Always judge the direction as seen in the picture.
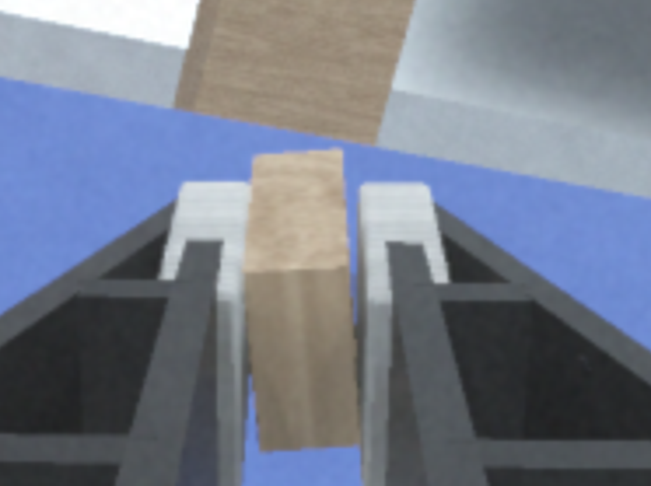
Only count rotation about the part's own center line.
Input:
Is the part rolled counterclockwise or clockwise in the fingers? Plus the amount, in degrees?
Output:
Counterclockwise, 5.0 degrees
